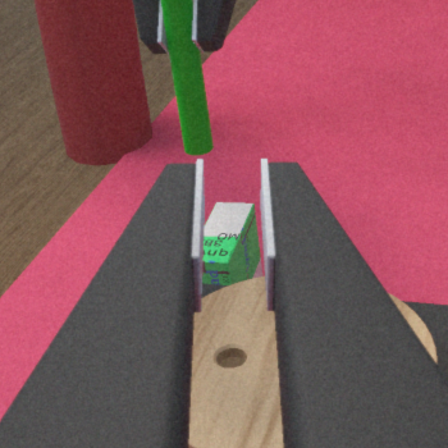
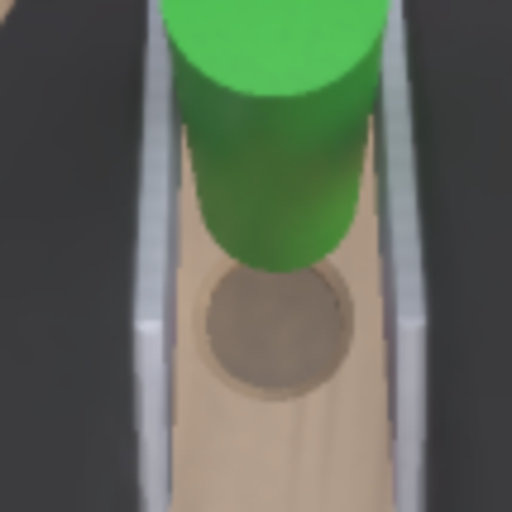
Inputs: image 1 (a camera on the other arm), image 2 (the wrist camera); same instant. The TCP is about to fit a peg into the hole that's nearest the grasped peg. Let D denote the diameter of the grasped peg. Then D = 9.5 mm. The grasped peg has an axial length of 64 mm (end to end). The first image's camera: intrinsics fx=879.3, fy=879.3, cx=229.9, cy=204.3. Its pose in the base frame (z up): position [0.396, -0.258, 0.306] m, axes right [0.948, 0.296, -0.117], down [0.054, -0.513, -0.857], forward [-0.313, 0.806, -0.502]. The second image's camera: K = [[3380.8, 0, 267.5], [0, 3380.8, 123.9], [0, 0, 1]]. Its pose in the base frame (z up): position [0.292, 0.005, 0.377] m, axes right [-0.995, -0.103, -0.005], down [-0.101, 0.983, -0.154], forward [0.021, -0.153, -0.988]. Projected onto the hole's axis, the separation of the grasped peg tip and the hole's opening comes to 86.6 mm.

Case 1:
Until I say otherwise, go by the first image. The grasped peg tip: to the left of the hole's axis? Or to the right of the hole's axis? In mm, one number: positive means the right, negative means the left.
0
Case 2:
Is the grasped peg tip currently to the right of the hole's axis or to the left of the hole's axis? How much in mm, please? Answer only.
0 mm
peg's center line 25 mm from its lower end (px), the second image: (277, 128)
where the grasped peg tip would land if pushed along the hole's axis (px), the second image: (280, 330)
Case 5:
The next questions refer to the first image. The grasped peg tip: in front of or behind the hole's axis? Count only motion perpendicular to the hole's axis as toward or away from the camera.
behind
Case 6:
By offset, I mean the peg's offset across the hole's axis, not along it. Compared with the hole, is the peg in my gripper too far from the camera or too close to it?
It's too far from the camera.
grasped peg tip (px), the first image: (199, 148)
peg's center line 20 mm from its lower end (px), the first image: (190, 92)
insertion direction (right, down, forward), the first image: [0.12, 0.86, 0.50]
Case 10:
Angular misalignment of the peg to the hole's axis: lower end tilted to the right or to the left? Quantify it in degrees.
0°
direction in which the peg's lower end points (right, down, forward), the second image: [0.01, 0.15, 0.99]
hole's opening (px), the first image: (231, 355)
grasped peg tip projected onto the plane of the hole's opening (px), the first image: (230, 354)
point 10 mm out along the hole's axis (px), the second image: (272, 308)
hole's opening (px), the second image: (273, 320)
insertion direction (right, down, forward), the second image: [0.00, 0.15, 0.99]
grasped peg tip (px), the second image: (278, 192)
